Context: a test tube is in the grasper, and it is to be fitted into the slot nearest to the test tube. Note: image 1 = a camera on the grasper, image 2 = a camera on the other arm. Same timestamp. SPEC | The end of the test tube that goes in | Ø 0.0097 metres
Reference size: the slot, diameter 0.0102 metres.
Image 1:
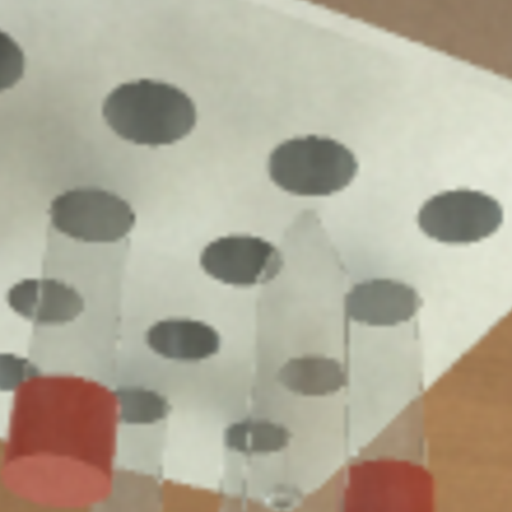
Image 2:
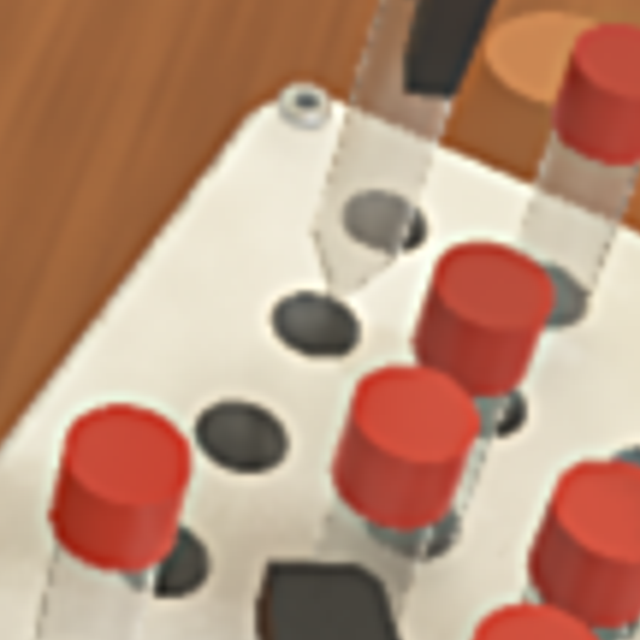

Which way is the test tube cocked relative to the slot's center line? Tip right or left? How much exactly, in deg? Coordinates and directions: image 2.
left, 1°
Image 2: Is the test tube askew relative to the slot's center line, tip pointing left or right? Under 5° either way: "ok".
ok
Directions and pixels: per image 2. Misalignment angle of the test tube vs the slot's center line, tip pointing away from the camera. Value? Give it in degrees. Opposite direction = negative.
1
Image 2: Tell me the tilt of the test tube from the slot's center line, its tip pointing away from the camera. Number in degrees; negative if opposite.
1
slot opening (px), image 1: (311, 167)
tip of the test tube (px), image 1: (307, 216)
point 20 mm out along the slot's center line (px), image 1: (309, 313)
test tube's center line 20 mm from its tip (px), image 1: (300, 370)
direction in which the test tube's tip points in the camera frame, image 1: [0.05, -0.83, 0.56]
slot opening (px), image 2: (316, 325)
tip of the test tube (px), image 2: (339, 291)
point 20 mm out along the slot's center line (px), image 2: (353, 196)
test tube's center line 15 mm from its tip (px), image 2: (369, 195)
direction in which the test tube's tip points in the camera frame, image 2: [-0.09, 0.71, 0.70]
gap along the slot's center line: 6.1 mm
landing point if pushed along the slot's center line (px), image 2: (328, 329)
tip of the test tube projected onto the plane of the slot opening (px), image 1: (308, 174)
